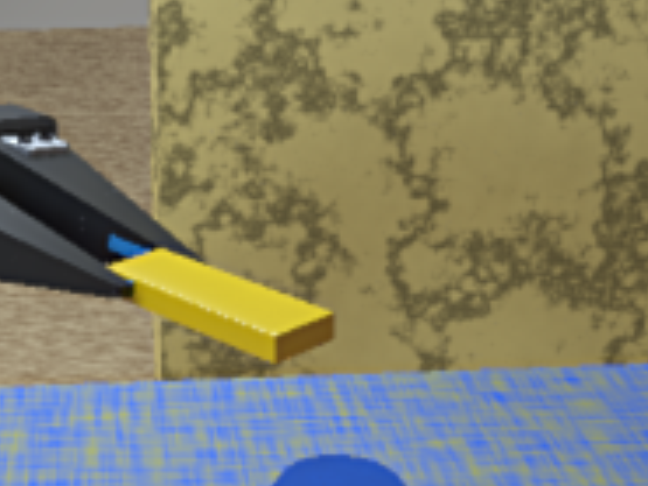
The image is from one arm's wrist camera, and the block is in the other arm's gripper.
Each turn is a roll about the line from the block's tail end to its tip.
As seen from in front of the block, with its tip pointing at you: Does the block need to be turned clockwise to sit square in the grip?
Yes

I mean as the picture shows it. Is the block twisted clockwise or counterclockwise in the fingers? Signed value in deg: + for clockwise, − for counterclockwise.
-6
